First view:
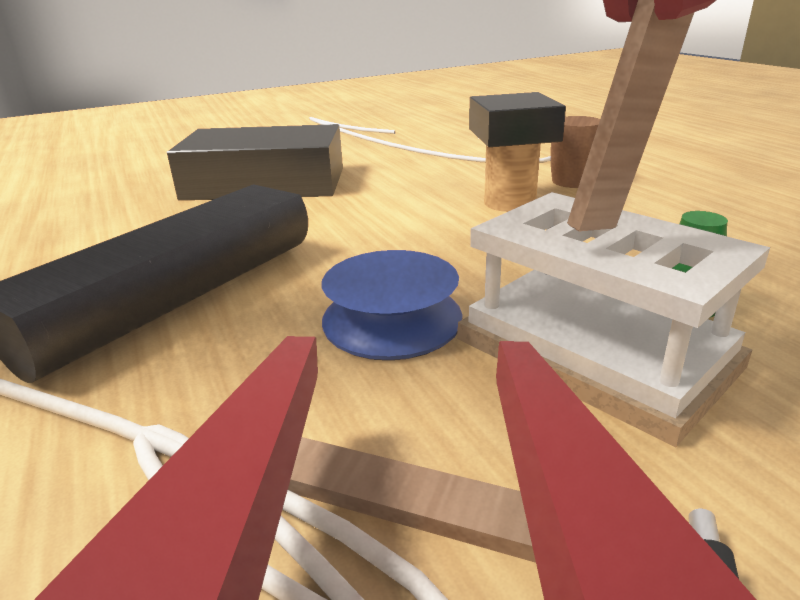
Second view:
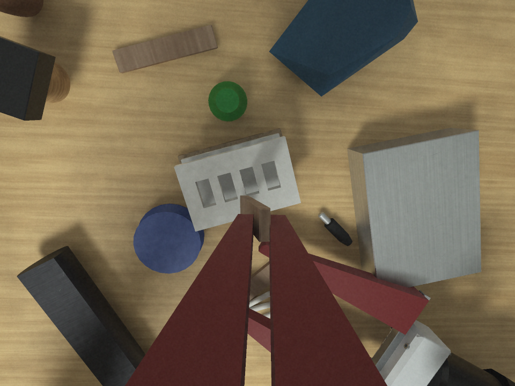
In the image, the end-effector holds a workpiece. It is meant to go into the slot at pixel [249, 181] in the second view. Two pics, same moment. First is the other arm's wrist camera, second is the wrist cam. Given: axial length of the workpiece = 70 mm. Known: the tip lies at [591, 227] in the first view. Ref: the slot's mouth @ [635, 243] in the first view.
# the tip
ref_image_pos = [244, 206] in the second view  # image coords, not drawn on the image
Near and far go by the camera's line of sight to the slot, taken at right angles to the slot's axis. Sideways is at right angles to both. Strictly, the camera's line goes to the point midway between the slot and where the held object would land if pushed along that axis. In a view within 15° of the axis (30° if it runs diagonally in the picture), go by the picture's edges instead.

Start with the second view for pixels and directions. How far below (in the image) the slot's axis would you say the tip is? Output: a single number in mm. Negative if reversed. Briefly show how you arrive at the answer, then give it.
Tip at [244, 206], slot at [249, 181]
Gap along the axis ≈ 7.0 mm
Pushed straight in, it lands at [243, 203]
Its miss has a component of 21.7 px down in the image
Scale that way ≈ 1.48 px/mm
Offset = 21.7 / 1.48 = 14.7 mm
=> 14.7
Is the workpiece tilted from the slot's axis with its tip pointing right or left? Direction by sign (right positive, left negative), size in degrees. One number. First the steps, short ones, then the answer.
Tip at [244, 206]
50 mm back along its center line: [257, 218]
If it were straight, that would be at [247, 235]
The difference has a component of 10.0 px right
At about 2.04 px/mm, that's 10.0 / 2.04 = 4.9 mm
Its back end leans asin(4.9 / 50) = 6° that way, so its tip points left
=> -6
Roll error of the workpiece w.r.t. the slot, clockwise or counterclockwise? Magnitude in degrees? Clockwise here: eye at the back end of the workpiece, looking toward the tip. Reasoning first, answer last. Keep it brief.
Across its tip, its midline runs from [243, 196] to [244, 217]
Matched to the slot, that would run from [241, 196] to [246, 216]
So it's rolled about 15° clockwise
=> 15° clockwise
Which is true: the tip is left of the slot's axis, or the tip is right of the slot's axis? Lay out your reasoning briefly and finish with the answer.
Tip at [244, 206], slot at [249, 181]
Gap along the axis ≈ 7.0 mm
Pushed straight in, it lands at [243, 203]
Its miss has a component of 6.1 px left
Scale that way ≈ 1.53 px/mm
Offset = 6.1 / 1.53 = 4.0 mm
=> left
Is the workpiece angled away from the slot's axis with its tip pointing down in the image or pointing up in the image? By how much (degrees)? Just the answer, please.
10° down
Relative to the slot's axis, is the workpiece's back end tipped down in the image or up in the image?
up
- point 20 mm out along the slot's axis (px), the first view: [646, 177]
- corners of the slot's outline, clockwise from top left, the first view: [605, 248], [636, 230], [663, 237], [633, 257]
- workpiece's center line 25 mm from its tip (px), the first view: [620, 140]
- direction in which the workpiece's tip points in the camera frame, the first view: [-0.16, 0.86, 0.49]
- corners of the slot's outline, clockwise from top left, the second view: [239, 170], [252, 166], [259, 193], [246, 196]
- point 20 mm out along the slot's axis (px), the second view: [251, 188]
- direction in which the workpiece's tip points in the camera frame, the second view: [-0.17, -0.07, 0.98]
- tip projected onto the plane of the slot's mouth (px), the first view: [588, 249]
